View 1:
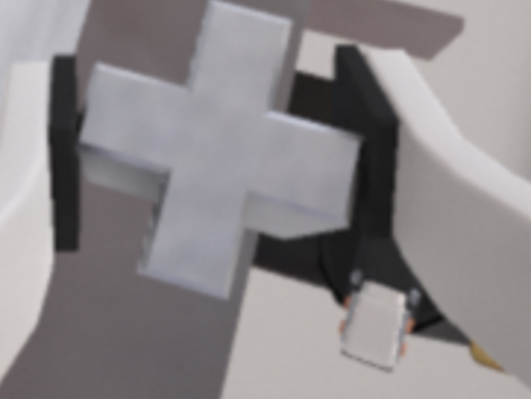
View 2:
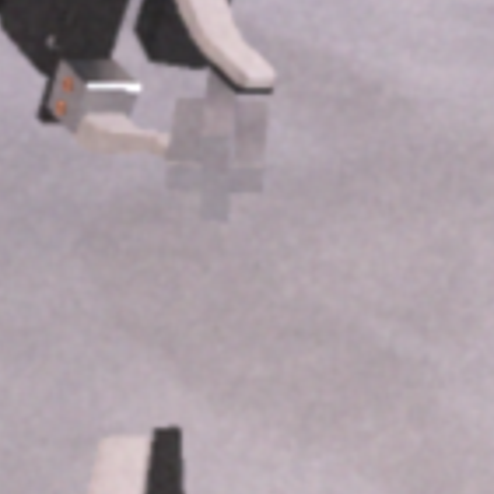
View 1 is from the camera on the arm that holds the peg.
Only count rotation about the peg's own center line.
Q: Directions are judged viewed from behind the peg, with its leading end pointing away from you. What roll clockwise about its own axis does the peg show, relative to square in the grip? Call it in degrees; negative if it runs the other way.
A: 18

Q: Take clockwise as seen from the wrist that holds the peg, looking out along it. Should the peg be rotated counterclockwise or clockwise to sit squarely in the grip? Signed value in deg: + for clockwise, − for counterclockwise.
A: -18

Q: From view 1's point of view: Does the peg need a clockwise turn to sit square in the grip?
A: no
